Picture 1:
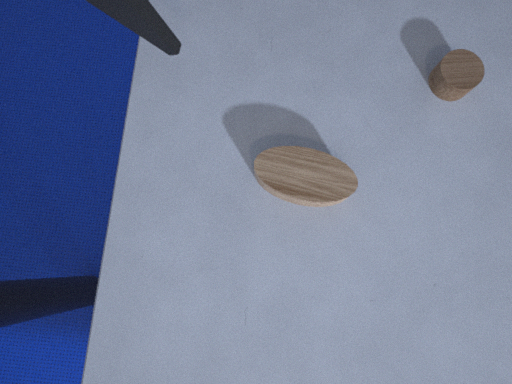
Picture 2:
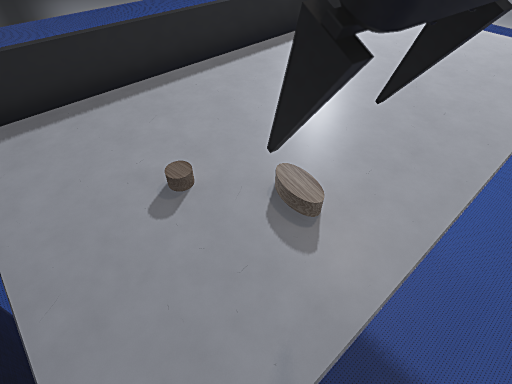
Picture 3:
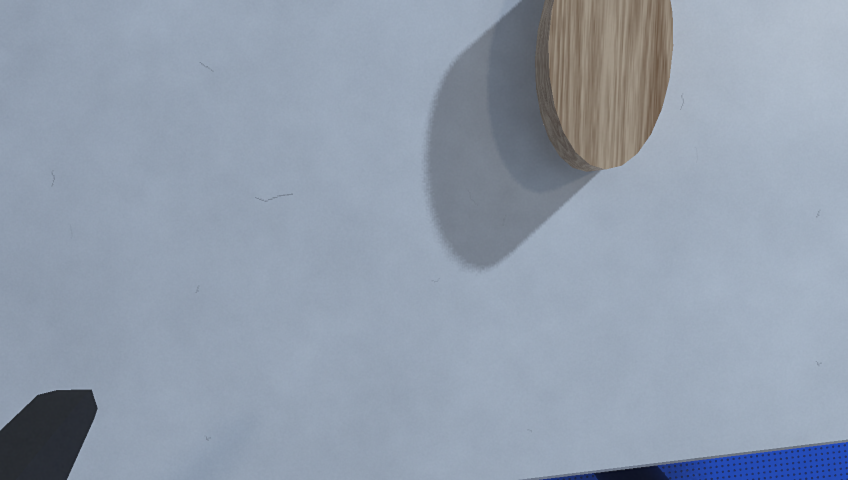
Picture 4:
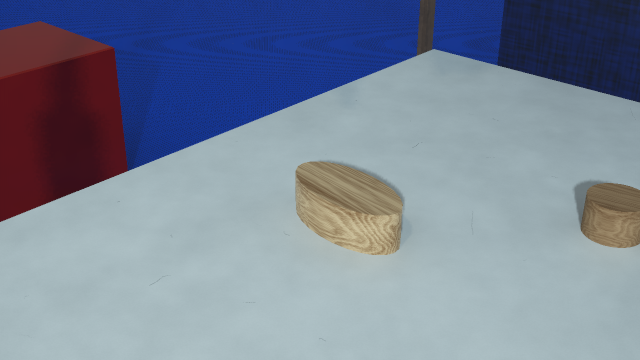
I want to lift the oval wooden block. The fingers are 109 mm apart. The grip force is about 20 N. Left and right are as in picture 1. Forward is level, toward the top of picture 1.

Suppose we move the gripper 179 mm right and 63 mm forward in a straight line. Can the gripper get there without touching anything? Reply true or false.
true
